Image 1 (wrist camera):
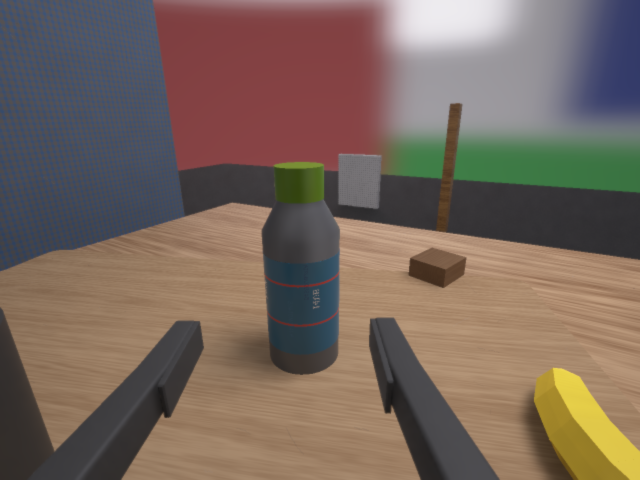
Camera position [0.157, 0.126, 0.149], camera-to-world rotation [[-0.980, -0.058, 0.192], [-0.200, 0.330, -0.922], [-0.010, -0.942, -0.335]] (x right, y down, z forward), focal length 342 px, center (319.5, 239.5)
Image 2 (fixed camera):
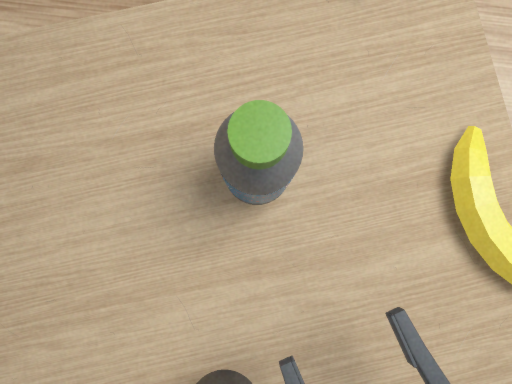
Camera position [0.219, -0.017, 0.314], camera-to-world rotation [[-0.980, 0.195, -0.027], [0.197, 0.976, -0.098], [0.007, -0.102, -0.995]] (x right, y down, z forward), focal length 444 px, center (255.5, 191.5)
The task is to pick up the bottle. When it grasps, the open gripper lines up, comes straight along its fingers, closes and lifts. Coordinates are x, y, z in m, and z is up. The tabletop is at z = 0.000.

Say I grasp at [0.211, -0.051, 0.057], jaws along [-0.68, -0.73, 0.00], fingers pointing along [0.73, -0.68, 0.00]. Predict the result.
A finger hits the bottle on the way in.
